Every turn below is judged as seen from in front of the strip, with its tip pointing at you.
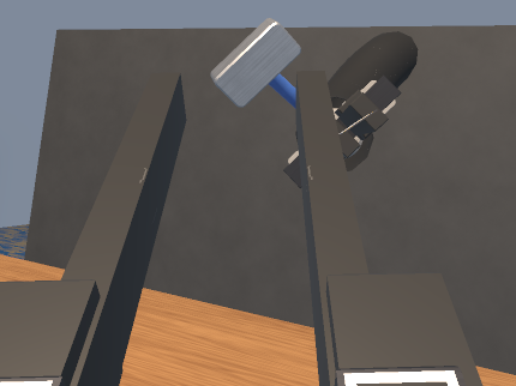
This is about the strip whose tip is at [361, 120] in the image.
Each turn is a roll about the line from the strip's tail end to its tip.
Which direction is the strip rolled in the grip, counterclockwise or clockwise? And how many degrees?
9.2° clockwise
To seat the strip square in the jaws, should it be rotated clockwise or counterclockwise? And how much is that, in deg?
9.2° counterclockwise
